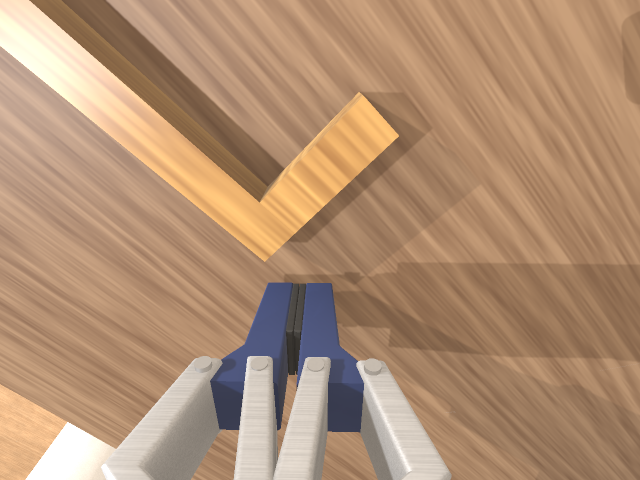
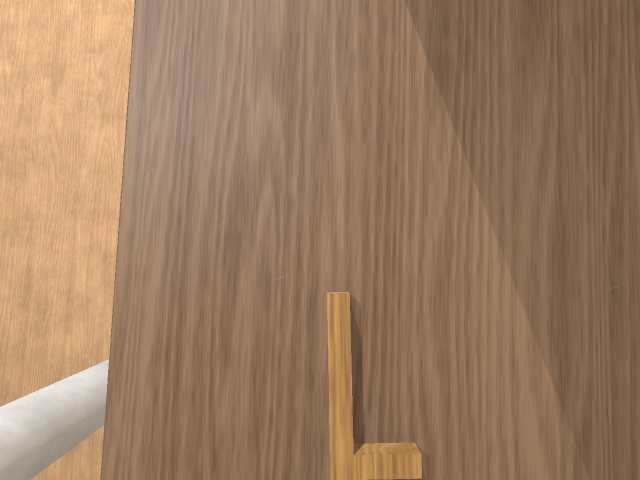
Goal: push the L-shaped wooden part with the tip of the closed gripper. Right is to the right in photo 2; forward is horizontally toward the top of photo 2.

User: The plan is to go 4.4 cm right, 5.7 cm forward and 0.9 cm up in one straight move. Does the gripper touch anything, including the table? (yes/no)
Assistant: yes
